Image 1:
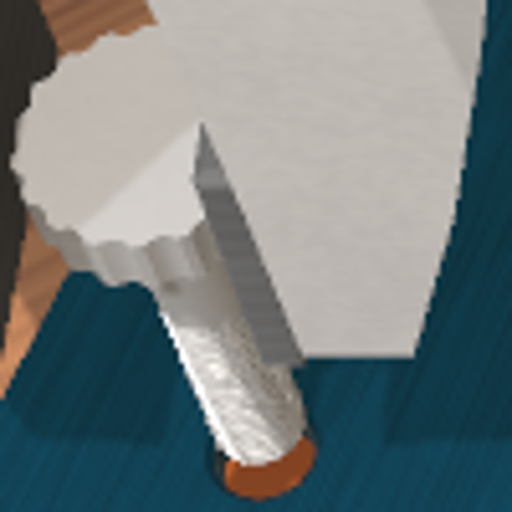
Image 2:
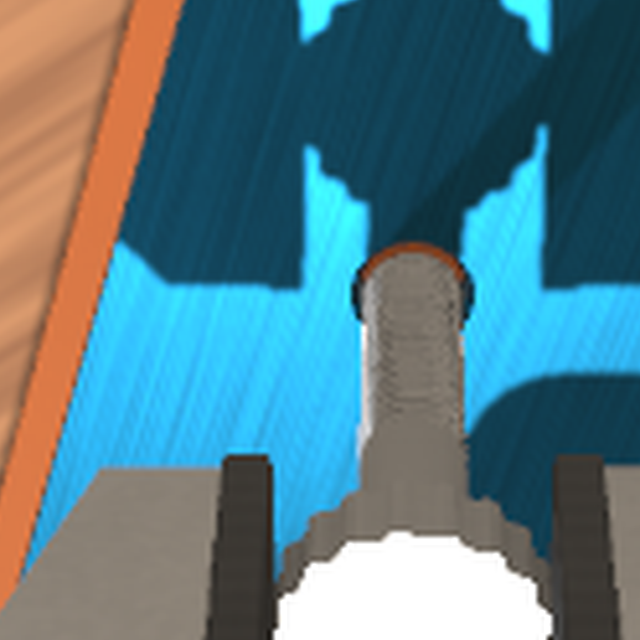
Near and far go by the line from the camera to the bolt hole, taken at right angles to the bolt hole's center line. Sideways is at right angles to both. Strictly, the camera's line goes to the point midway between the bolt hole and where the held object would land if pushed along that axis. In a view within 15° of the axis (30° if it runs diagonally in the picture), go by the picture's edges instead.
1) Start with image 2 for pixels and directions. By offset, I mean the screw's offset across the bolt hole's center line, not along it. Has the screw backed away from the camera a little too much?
No
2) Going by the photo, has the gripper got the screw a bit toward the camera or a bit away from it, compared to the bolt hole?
A bit toward the camera, 0.8 mm.
